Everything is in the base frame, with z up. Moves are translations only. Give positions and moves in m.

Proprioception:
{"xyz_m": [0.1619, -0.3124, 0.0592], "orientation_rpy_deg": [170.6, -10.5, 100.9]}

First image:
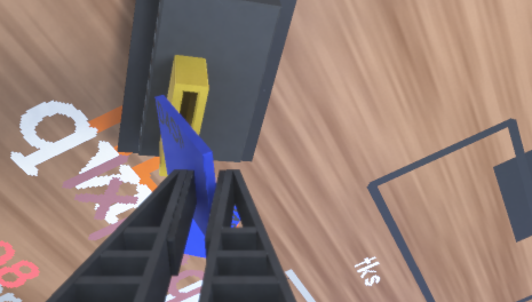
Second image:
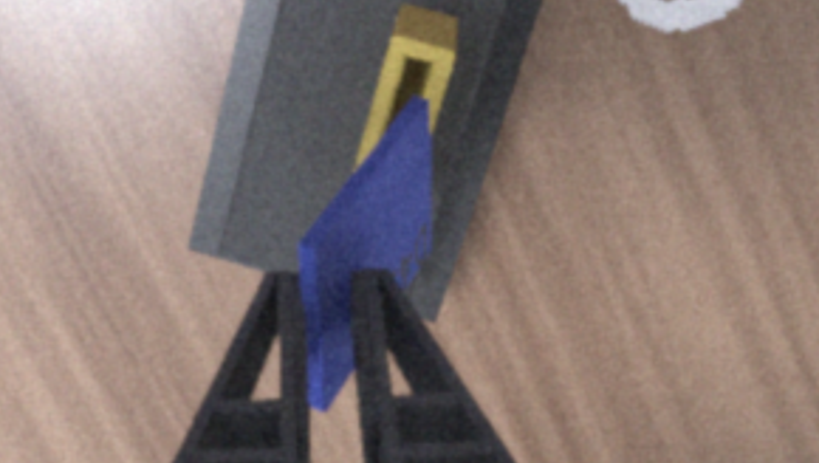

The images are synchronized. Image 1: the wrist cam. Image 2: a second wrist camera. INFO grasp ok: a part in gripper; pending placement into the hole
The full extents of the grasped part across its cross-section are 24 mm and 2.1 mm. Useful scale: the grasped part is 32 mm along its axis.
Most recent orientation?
[170.6, -10.5, 100.9]
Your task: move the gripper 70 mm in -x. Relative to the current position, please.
[-0.0700, 0.0000, 0.0000]
